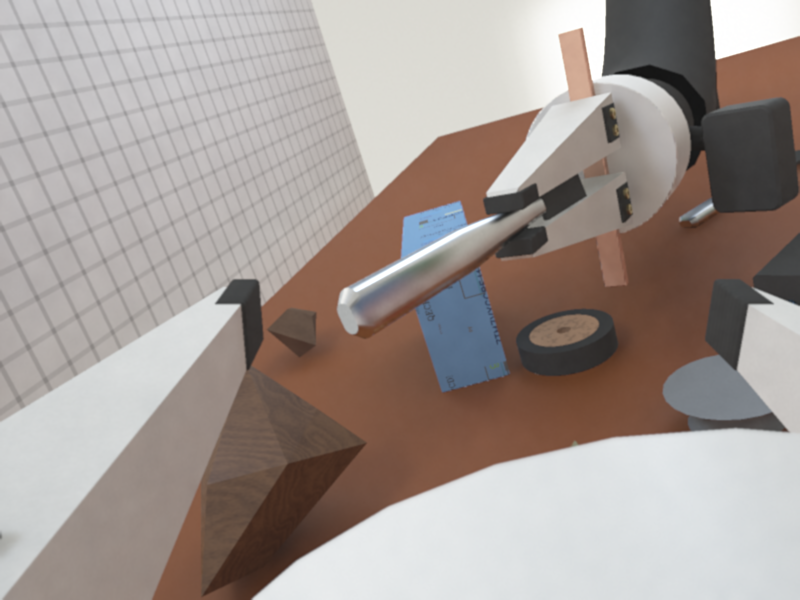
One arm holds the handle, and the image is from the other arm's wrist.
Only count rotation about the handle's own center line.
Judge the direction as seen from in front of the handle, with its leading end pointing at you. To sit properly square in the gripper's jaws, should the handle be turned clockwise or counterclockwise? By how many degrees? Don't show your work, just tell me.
Clockwise, 12°

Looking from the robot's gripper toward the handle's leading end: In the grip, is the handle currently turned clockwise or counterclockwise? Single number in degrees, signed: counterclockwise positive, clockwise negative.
-12

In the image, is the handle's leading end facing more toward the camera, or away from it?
Toward

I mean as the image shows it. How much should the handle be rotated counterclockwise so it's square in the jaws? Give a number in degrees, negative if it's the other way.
-12
